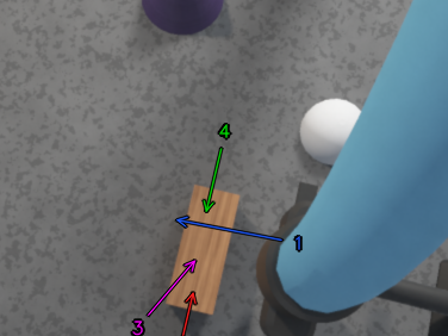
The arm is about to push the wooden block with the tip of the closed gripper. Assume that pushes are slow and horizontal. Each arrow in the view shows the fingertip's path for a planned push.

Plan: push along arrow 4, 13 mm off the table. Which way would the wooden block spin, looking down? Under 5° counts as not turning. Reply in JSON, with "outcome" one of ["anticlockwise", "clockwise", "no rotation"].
{"outcome": "no rotation"}
